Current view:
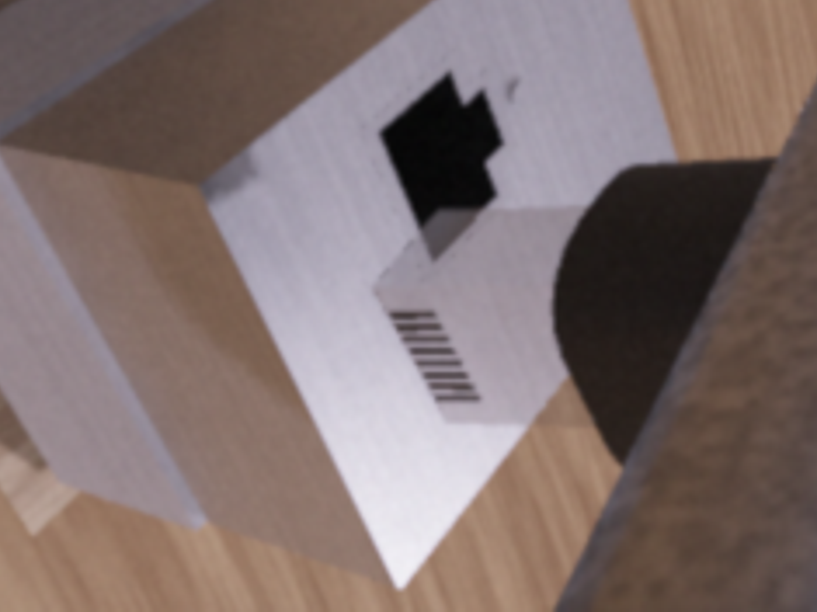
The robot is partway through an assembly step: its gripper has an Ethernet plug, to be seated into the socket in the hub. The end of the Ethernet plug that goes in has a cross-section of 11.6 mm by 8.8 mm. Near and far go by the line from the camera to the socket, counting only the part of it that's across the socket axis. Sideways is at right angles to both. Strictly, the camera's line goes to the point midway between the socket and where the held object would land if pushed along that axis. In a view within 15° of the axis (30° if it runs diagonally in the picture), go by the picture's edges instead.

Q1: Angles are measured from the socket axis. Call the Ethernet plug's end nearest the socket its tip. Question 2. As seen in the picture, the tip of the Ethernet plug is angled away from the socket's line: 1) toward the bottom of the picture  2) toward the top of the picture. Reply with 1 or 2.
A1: 1
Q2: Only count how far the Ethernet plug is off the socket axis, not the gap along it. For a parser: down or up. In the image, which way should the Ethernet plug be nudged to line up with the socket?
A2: up
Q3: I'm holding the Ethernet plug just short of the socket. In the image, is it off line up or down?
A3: down
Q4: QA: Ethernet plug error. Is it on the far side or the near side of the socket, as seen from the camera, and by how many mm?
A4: Near side, 6 mm
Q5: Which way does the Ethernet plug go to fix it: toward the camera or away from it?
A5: Away from the camera, 6 mm.
